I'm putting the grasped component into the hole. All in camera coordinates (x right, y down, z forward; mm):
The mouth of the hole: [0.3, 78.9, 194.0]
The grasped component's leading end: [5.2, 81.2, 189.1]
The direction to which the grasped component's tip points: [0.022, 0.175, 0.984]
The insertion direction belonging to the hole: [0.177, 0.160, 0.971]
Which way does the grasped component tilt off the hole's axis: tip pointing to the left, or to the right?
left
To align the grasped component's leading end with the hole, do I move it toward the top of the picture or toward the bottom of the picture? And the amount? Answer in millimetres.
up, 3.1 mm
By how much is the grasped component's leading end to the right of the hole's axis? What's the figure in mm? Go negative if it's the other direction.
5.6
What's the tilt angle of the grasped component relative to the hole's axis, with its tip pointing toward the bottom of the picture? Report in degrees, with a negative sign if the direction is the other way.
0.7
